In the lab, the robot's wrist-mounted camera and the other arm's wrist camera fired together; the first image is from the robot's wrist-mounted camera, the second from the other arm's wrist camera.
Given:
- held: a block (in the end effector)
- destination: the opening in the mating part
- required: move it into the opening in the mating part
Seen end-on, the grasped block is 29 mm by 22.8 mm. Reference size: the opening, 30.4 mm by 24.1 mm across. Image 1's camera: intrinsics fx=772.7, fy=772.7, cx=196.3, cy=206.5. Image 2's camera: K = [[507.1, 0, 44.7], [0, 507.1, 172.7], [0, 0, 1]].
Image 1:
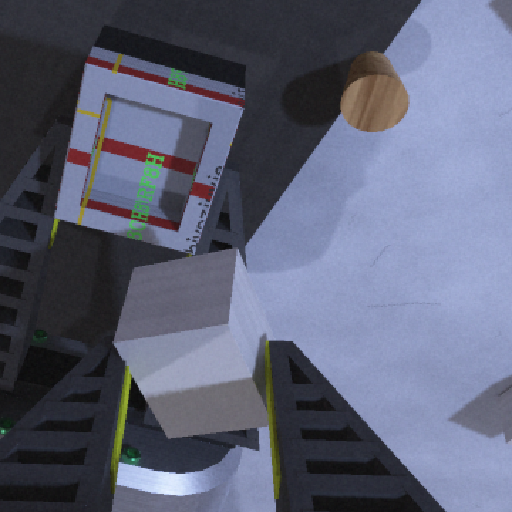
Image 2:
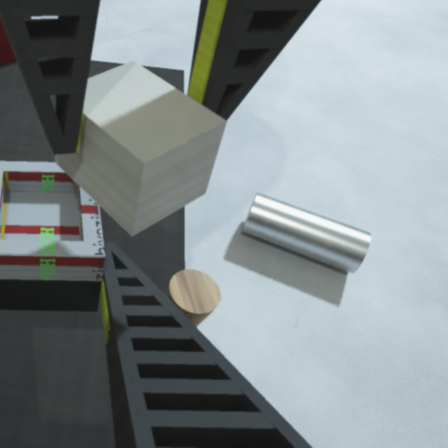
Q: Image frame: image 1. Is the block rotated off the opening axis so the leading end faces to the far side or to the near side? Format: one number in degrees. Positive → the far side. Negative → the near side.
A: -5

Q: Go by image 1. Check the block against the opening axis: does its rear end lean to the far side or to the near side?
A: Far side

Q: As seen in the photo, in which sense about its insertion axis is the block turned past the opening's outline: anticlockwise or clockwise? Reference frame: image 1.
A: anticlockwise

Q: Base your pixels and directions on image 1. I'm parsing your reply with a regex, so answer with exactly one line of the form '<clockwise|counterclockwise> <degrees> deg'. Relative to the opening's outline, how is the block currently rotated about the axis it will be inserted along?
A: counterclockwise 35 deg

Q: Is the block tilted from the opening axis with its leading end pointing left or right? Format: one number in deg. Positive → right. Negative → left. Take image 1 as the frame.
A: 2

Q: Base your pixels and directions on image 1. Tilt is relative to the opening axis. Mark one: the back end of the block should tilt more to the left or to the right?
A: right

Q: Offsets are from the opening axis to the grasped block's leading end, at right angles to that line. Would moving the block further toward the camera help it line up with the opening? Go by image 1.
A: Yes

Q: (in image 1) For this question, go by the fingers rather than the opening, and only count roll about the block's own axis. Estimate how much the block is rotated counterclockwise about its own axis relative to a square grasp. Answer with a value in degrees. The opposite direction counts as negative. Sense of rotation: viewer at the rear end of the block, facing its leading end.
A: 21
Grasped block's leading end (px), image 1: x=207, y=307
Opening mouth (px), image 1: x=143, y=166
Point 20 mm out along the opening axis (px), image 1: x=131, y=214
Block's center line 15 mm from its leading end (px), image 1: x=199, y=360
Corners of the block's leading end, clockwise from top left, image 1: x=133, y=267, x=237, y=247, x=277, y=345, x=181, y=360
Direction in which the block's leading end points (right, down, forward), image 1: [0.12, -0.60, 0.79]
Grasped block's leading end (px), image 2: x=127, y=178
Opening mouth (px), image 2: x=40, y=203
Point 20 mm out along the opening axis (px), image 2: x=41, y=148
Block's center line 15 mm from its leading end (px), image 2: x=134, y=129
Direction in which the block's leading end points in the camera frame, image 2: [0.01, 0.73, 0.68]
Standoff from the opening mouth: 23 mm
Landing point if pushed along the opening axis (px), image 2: x=117, y=244
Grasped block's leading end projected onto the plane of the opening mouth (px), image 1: x=213, y=245

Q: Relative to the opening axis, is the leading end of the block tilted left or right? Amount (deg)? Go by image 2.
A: 1° right
